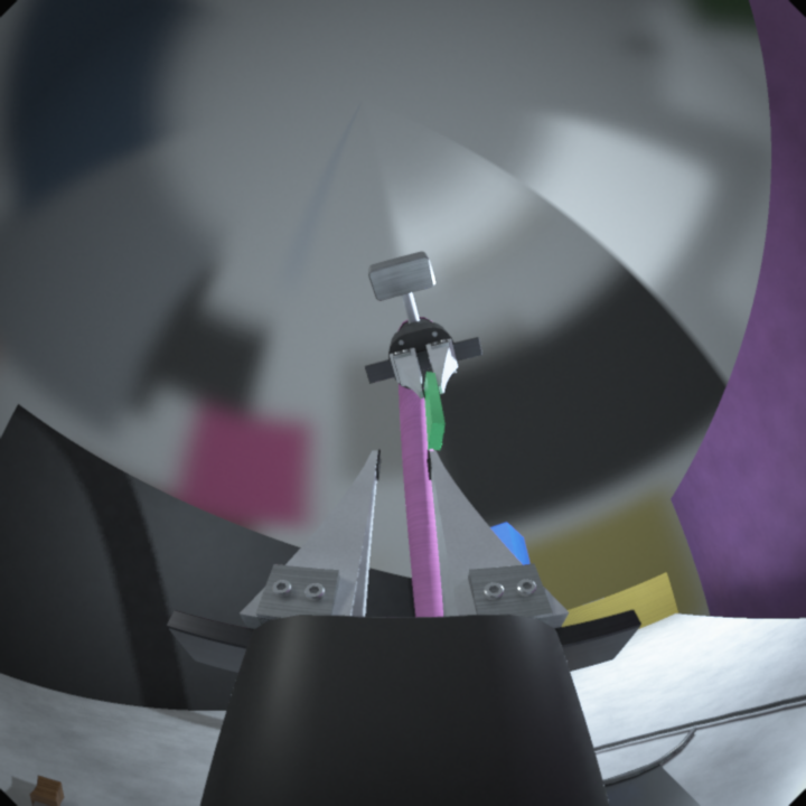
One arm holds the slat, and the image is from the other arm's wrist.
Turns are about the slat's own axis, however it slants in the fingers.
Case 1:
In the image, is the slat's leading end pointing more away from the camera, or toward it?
toward
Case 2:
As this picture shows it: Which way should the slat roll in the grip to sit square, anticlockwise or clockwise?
anticlockwise
